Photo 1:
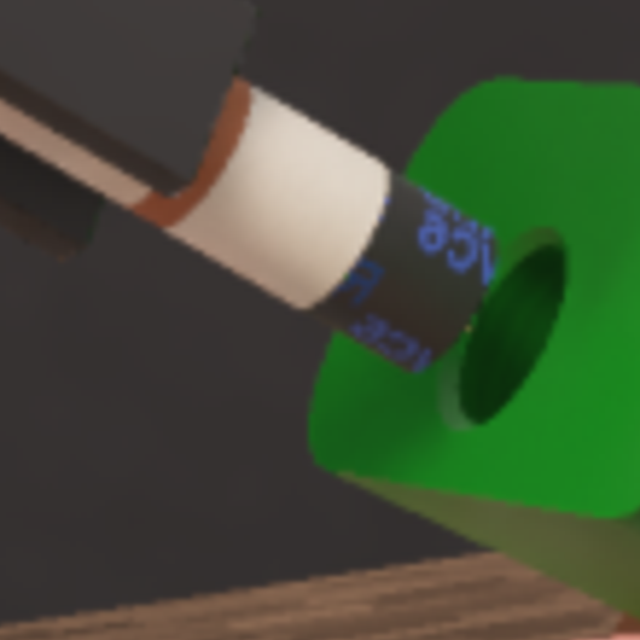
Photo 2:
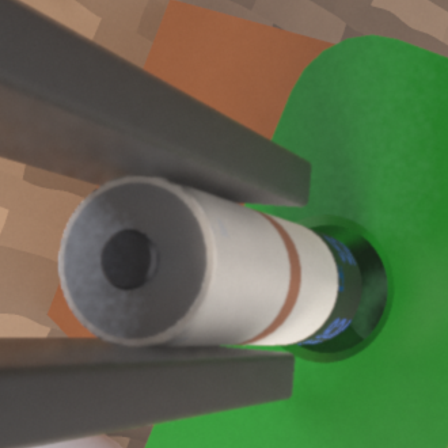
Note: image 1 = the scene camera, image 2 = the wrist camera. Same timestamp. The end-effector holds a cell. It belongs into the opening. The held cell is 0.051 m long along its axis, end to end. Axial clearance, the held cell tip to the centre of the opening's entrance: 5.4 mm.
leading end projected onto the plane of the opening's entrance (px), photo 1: (502, 328)
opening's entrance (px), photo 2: (323, 288)
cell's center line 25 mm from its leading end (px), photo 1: (215, 162)
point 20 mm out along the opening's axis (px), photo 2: (259, 283)
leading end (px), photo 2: (308, 287)
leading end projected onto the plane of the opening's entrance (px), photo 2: (323, 288)
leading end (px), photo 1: (451, 302)
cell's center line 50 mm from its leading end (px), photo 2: (133, 260)

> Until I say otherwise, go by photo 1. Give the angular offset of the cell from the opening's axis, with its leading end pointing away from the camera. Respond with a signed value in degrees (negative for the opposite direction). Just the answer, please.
-3.6

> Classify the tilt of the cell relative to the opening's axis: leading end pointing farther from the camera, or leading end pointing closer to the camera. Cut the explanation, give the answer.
closer
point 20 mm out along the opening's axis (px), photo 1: (312, 234)
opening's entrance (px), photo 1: (502, 328)
